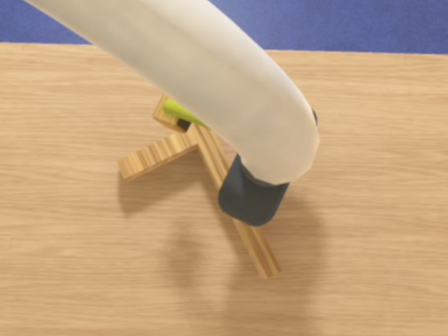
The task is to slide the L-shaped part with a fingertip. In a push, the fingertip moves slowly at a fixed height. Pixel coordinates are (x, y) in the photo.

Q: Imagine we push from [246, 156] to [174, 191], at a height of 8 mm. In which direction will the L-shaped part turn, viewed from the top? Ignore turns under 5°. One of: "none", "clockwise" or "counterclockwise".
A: counterclockwise
